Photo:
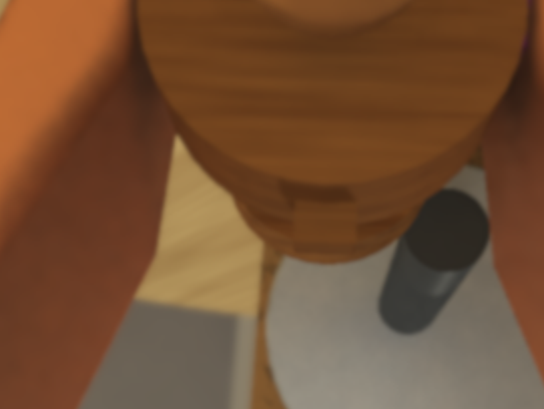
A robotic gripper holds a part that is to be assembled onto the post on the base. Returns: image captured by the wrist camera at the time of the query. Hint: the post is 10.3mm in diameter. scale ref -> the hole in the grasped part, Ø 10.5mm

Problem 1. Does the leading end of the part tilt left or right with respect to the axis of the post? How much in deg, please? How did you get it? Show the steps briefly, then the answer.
Leading end at (328, 165)
30 mm back along its center line: (331, 50)
If it were straight, that would be at (331, 50)
The difference has a component of 0.0 px left
At about 14.2 px/mm, that's 0.0 / 14.2 = 0.0 mm
Its rear end leans asin(0.0 / 30) = 0° that way
Final answer: 0°

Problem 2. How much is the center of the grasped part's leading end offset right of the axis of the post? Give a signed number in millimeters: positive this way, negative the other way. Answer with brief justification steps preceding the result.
Leading end at (328, 165), post at (447, 229)
Gap along the axis ≈ 25.0 mm
Pushed straight on, it lands at (326, 222)
Its miss has a component of 120.2 px left
Scale that way ≈ 8.51 px/mm
Offset = 120.2 / 8.51 = 14.1 mm
Final answer: -14.1

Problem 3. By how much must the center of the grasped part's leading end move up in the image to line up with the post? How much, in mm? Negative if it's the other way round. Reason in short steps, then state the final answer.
Leading end at (328, 165), post at (447, 229)
Gap along the axis ≈ 25.0 mm
Pushed straight on, it lands at (326, 222)
Its miss has a component of 6.9 px up in the image
Scale that way ≈ 8.24 px/mm
Offset = 6.9 / 8.24 = 0.8 mm
Final answer: -0.8
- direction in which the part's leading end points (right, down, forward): [-0.02, 0.43, 0.90]
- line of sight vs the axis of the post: 14°
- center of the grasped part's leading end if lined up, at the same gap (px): (475, 174)
